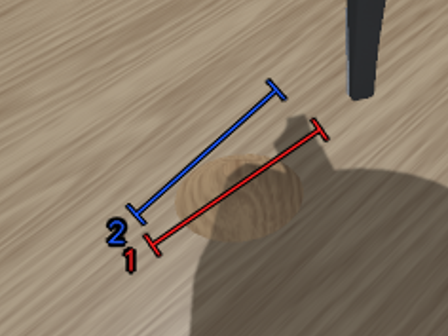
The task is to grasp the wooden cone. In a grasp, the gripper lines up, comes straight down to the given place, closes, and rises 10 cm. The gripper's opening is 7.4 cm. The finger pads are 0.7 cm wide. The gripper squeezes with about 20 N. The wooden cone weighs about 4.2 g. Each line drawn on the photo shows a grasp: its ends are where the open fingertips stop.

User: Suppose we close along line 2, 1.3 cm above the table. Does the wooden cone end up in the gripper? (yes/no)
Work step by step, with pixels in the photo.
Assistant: Open fingertips: (136, 214) and (276, 89)
Way in: clear.
Between the pads: nothing. They close 0.4 cm short of it.
Answer: no
